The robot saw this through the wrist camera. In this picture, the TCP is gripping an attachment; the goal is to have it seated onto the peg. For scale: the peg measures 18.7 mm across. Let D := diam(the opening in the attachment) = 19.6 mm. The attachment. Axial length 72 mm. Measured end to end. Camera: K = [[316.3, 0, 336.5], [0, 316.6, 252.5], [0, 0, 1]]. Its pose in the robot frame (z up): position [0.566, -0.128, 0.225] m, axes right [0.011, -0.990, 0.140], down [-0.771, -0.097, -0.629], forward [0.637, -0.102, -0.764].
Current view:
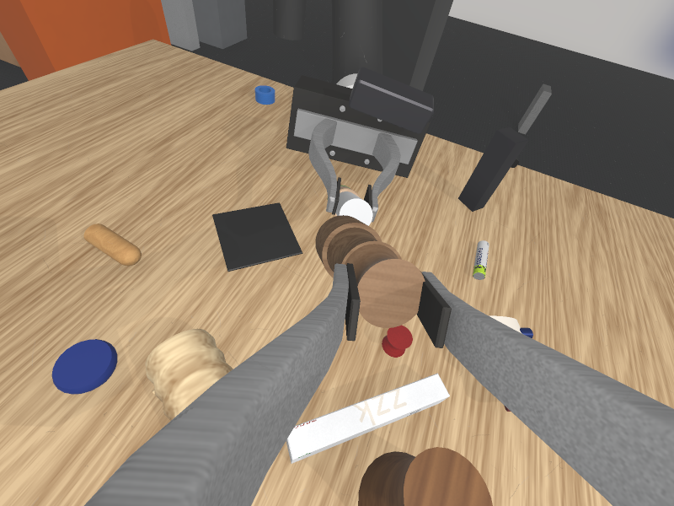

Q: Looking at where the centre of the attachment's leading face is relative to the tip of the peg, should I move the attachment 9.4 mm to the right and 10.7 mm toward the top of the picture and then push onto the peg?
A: Not yet. Swing the attachment's rear end 6° to the left, pivoting on its leading end. Then make that move, and guide it straight on.

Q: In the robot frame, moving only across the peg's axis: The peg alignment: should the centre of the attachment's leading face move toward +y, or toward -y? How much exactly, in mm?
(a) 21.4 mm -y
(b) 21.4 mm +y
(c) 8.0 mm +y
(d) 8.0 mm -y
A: d

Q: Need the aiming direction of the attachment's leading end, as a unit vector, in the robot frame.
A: [0.79, 0.11, -0.60]

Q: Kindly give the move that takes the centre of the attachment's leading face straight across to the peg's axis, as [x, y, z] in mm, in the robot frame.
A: [6.8, -8.0, 9.5]

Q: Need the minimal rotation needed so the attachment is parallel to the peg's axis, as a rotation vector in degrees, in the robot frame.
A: [-4, -2, -5]
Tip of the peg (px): (356, 215)
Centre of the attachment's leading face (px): (342, 242)
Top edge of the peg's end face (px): (356, 198)
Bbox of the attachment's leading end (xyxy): [315, 215, 368, 268]
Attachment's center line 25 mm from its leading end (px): (353, 254)
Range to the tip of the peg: 17.7 cm
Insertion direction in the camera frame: [-0.07, -0.26, 0.96]
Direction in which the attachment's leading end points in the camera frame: [-0.18, -0.24, 0.95]
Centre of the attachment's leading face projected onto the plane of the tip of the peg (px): (339, 234)
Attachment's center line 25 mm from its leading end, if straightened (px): (347, 255)
